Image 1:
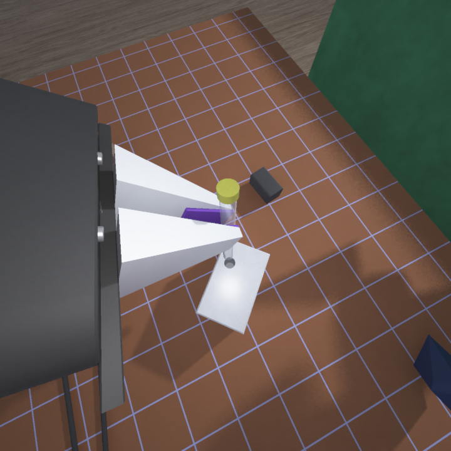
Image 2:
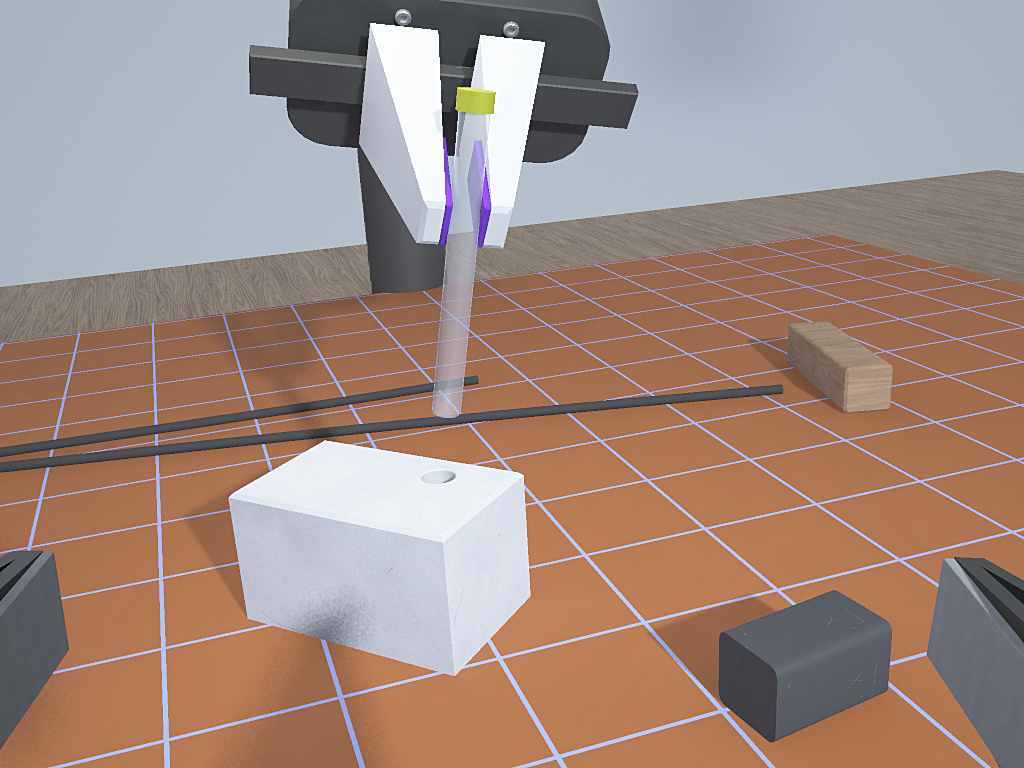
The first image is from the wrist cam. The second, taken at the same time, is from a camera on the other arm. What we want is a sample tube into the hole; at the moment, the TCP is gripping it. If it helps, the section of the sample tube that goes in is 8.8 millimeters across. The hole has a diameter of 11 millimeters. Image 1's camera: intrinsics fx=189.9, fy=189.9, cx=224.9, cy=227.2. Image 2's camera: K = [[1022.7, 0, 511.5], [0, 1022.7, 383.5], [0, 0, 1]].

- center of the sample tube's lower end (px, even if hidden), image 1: (228, 255)
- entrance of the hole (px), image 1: (229, 262)
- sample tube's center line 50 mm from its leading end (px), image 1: (228, 231)
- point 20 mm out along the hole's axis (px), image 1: (229, 260)
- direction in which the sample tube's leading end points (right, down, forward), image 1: [0.01, 0.45, 0.89]
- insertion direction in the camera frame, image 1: [0.03, 0.30, 0.95]
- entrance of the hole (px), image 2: (438, 476)
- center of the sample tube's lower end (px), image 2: (446, 412)
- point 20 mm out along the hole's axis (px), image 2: (433, 416)
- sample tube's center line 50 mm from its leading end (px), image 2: (461, 254)
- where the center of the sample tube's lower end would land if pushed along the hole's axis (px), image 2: (451, 474)
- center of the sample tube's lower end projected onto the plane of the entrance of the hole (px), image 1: (228, 258)
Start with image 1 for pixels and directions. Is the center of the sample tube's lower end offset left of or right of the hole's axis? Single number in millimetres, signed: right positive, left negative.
-1.2
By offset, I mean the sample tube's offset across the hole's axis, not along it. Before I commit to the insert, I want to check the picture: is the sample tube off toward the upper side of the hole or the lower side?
It's off toward the upper side in the picture.
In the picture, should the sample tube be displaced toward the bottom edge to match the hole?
Yes
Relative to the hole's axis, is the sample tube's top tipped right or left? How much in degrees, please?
right, 1°
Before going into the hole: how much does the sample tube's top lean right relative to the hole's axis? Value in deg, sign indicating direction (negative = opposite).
1
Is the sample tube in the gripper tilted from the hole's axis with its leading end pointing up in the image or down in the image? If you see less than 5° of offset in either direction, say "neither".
down
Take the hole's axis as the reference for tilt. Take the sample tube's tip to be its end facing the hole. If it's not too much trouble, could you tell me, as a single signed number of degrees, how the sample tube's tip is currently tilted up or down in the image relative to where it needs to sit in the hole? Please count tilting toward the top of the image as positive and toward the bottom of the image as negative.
-10°
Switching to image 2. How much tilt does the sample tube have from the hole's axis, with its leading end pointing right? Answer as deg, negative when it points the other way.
-9
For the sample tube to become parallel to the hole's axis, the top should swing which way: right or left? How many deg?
left, 9°
